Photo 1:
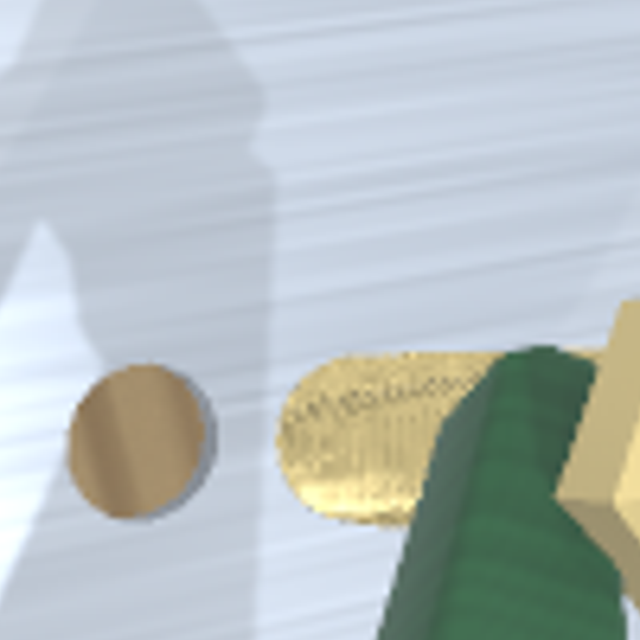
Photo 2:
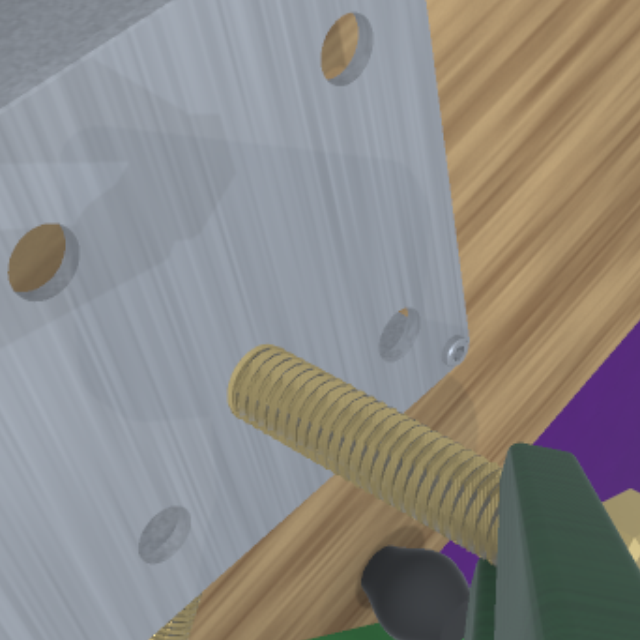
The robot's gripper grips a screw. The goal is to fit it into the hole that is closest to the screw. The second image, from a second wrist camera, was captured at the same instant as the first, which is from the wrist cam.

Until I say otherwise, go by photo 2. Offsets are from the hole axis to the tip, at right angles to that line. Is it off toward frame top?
Yes
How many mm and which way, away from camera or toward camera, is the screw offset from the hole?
2.4 mm away from the camera.
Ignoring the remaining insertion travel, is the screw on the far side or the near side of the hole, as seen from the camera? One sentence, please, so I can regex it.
It is on the far side.
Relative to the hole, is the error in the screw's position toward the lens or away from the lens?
Away from the lens
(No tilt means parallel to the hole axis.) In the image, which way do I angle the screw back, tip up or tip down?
Tip up
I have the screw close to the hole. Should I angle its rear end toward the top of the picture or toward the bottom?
Bottom
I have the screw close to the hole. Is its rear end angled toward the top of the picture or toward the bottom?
Top
